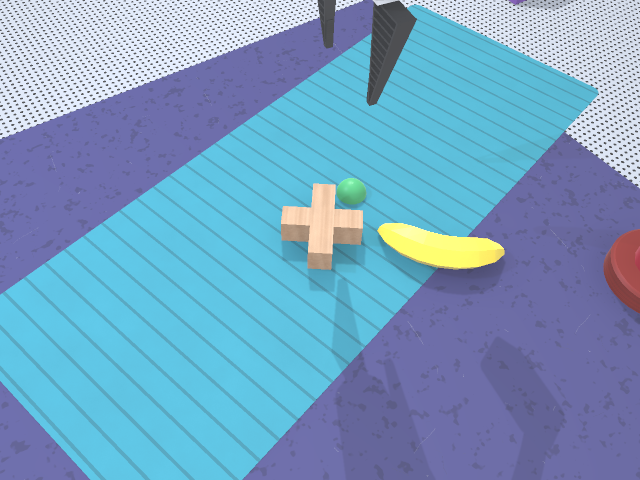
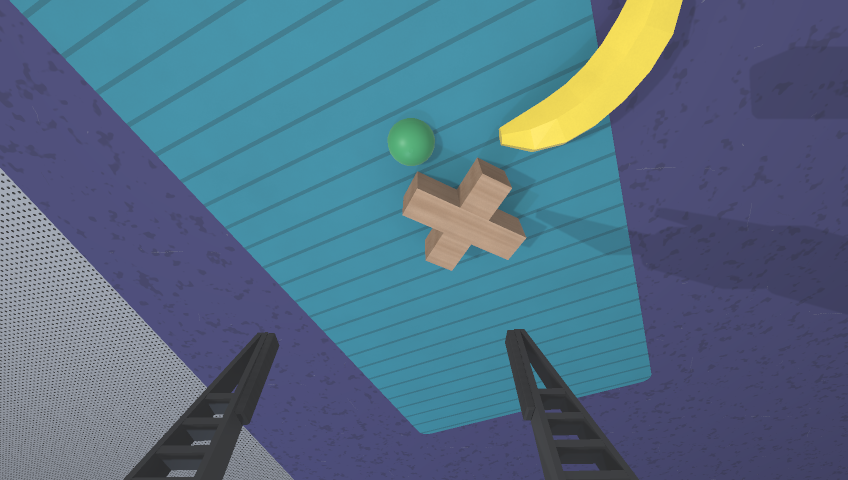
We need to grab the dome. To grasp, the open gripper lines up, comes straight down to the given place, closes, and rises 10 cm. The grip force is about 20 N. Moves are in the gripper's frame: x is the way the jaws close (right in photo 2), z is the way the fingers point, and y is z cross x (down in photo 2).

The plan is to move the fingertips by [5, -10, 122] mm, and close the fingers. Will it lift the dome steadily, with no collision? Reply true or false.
false
